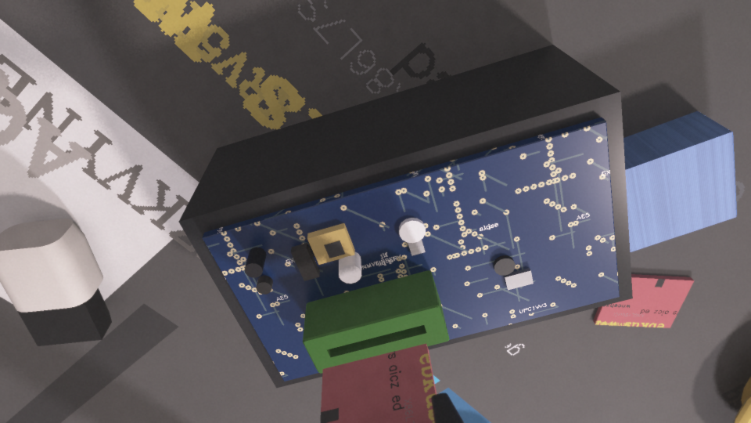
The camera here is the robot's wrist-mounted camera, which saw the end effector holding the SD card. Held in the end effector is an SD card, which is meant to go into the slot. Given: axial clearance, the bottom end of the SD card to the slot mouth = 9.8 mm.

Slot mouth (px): (376, 341)
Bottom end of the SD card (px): (375, 358)
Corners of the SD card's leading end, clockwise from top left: (322, 368), (426, 342), (428, 349), (325, 374)
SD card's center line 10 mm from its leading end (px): (377, 395)
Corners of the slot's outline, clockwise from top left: (326, 349), (424, 324), (426, 333), (330, 357)
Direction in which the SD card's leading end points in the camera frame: [-0.05, -0.51, 0.86]
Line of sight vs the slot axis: 45°
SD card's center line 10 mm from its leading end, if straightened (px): (377, 395)
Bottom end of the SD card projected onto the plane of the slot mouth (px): (373, 328)
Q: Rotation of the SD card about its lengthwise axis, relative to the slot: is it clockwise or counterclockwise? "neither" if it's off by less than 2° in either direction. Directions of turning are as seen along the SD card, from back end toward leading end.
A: neither
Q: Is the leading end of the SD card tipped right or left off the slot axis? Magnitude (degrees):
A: 0°
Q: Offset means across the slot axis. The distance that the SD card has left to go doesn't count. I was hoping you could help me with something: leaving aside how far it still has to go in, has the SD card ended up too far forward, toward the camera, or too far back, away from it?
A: forward
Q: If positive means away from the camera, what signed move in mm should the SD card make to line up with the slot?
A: +4 mm
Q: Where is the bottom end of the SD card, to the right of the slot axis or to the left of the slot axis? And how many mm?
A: 1 mm left
